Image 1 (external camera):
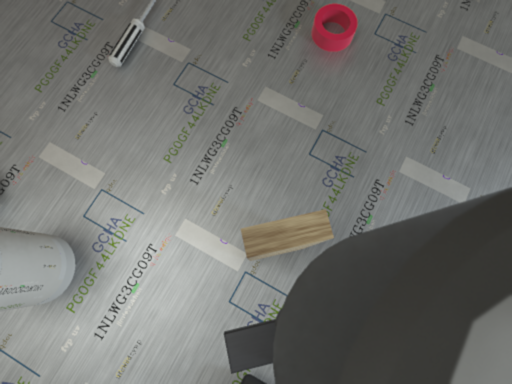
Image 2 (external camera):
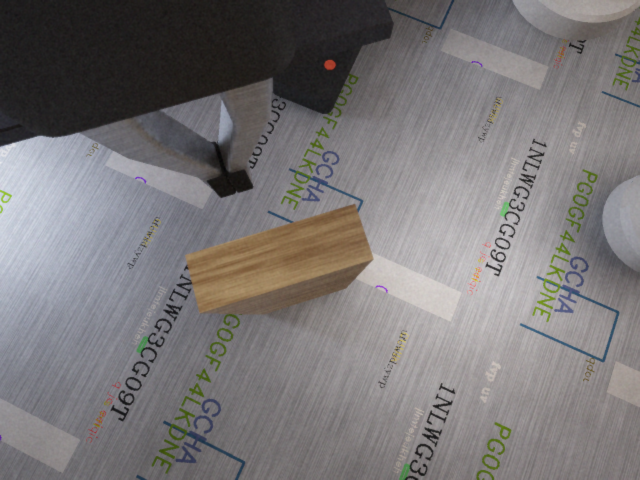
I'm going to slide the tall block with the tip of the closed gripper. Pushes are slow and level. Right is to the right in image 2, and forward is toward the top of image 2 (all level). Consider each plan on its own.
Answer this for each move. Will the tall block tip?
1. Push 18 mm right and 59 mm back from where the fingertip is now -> Yes.
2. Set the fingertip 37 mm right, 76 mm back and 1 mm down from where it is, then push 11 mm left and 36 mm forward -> Yes.
